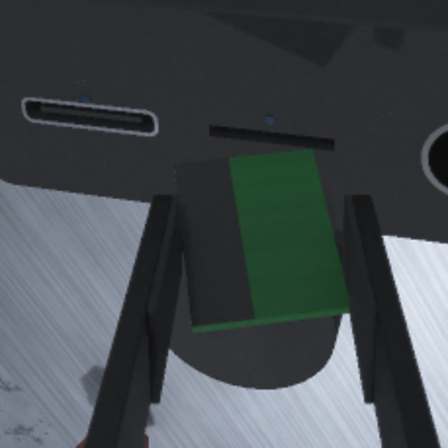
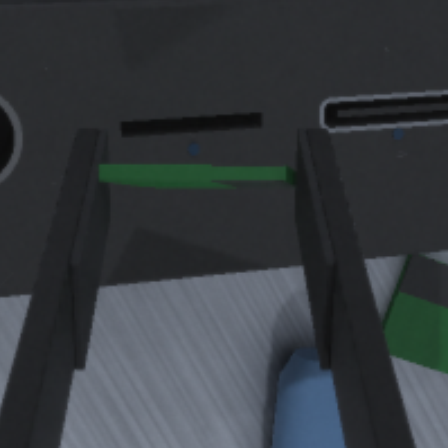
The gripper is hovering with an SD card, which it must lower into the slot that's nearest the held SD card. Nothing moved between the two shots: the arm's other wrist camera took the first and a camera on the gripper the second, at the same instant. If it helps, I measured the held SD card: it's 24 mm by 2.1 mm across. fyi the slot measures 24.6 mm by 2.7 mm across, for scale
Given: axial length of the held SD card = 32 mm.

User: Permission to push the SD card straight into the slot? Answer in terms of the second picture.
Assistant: Not yet. Tilt the SD card's back end 22 degrees right and 14 degrees toward the bottom of the picture, pivoting on its leading end. Twist it 3 degrees counterclockwise, as seen from its back end. Move the SD card 0.9 mm left and 6.3 mm toward the top of the picture. Then push it straight in.
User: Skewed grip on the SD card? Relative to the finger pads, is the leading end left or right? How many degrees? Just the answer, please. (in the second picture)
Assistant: 8 degrees right
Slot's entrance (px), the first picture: (270, 137)
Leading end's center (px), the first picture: (243, 159)
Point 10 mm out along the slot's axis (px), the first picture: (257, 167)
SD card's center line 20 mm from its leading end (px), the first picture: (260, 254)
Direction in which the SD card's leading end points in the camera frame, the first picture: [-0.15, -0.72, 0.68]
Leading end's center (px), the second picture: (223, 181)
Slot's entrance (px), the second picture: (192, 124)
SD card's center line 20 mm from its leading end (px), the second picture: (204, 176)
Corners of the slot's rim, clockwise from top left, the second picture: (120, 121), (262, 112), (262, 127), (121, 137)
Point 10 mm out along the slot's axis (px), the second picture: (207, 134)
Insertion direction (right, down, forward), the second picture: [-0.24, -0.07, 0.97]
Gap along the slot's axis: 16.6 mm
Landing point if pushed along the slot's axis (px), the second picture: (197, 161)
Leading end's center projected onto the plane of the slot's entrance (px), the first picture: (266, 109)
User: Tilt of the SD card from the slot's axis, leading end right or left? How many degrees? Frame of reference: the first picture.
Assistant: 26 degrees left
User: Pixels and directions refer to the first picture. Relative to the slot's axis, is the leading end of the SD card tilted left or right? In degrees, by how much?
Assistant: 26 degrees left
